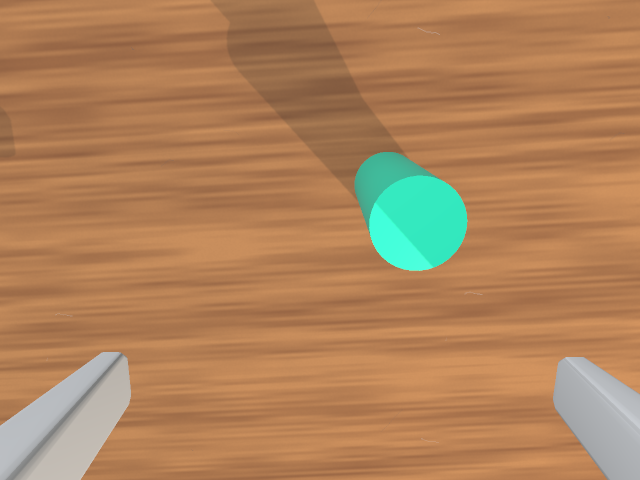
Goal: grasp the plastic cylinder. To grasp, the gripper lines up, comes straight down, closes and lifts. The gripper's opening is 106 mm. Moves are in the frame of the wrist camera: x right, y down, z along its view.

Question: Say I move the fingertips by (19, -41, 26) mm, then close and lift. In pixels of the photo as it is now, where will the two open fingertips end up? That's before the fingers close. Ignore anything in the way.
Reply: (227, 217) and (578, 220)

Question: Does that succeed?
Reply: Yes.
